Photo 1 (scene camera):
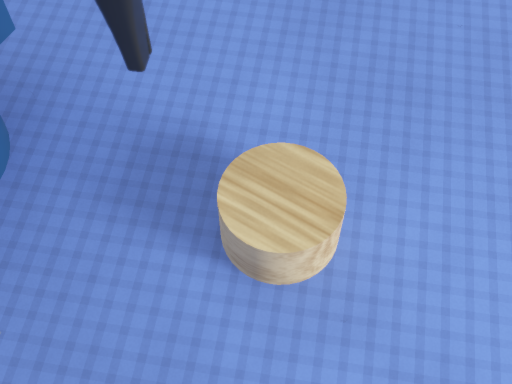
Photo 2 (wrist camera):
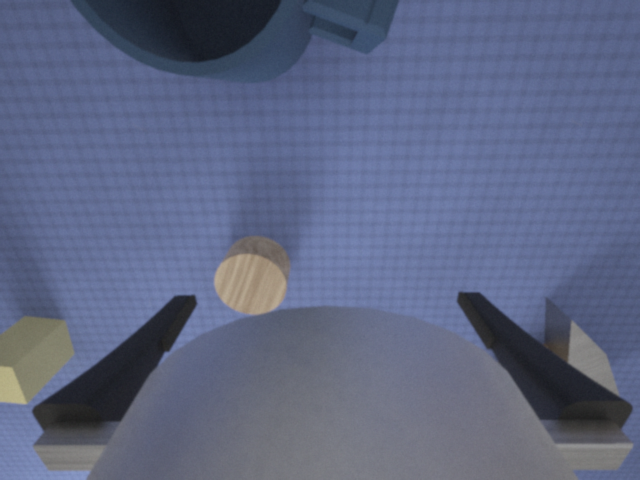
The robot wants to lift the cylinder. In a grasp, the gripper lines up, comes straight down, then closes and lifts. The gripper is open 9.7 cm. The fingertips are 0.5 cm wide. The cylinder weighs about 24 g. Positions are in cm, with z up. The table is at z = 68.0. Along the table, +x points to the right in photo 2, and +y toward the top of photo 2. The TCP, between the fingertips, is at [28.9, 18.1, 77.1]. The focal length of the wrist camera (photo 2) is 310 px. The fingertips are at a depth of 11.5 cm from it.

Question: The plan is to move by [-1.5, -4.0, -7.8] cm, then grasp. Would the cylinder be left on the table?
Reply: Yes
